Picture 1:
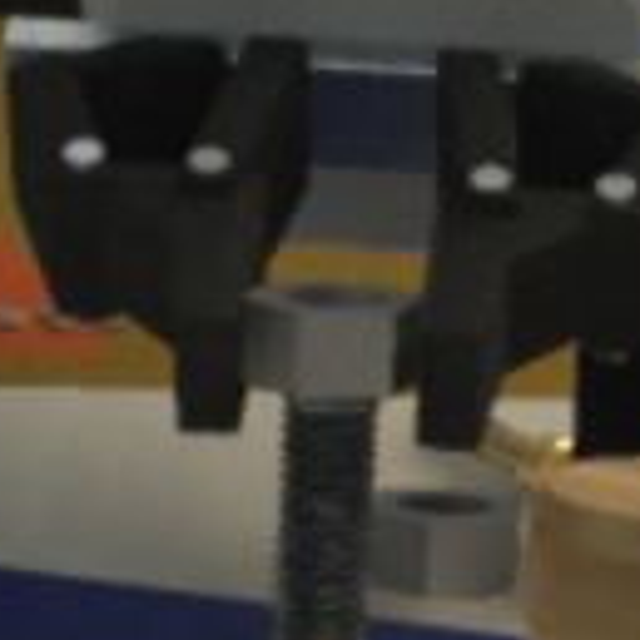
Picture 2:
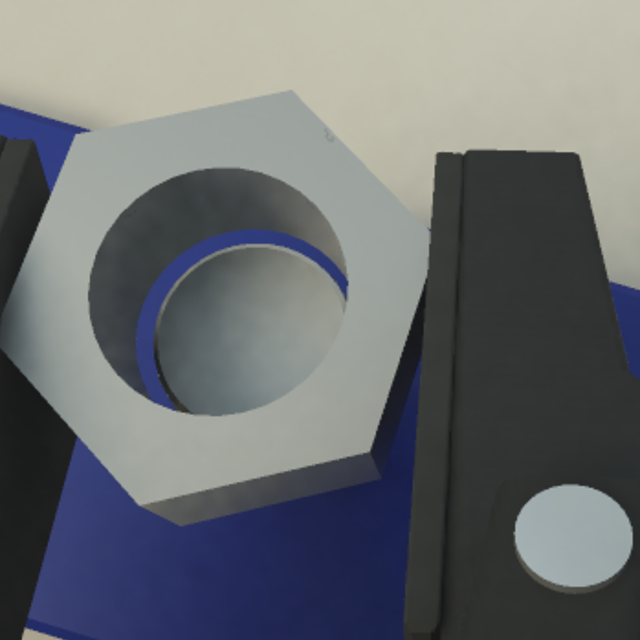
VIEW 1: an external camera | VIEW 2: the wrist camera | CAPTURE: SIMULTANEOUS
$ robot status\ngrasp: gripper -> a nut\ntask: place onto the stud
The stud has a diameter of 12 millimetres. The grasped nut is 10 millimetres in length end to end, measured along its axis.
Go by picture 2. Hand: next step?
It's lined up and straight, so guide it straight on.
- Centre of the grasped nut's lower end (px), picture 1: (330, 381)
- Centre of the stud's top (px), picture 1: (331, 395)
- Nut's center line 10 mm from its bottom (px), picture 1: (333, 298)
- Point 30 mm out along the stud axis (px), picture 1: (343, 143)
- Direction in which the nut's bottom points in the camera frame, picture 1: [-0.05, 0.97, 0.24]
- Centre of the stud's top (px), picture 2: (252, 337)
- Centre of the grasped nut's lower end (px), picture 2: (249, 336)
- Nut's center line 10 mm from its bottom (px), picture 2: (219, 289)
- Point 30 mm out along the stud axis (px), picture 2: (121, 168)
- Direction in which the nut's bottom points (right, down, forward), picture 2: [-0.03, 0.26, 0.96]
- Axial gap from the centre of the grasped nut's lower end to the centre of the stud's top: 1.6 mm
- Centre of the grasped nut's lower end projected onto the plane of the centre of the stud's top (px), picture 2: (254, 342)
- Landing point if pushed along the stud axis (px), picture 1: (330, 395)

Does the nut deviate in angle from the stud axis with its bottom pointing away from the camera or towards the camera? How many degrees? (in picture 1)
1° away
